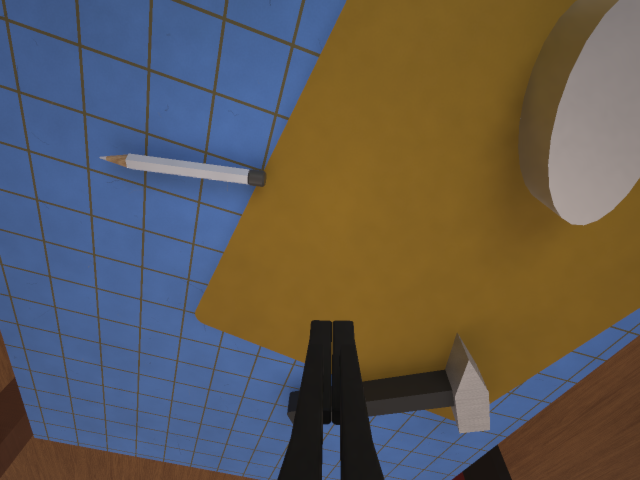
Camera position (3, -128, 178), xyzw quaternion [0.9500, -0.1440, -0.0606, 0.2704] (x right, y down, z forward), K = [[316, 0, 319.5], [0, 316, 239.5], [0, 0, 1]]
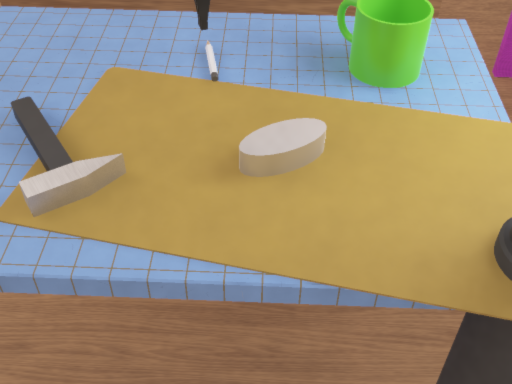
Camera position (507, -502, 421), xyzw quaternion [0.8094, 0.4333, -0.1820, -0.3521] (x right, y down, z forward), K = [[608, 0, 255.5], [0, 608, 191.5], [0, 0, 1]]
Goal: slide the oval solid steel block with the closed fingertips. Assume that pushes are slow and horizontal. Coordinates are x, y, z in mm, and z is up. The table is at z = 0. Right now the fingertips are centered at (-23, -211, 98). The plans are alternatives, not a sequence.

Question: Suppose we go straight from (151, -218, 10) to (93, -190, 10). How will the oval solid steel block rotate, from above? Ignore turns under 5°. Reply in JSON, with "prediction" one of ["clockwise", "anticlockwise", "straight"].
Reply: {"prediction": "clockwise"}

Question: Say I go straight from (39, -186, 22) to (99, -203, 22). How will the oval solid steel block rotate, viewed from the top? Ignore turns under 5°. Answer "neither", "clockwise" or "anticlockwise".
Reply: anticlockwise

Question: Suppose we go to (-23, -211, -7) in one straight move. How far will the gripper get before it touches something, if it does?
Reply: About 99 mm
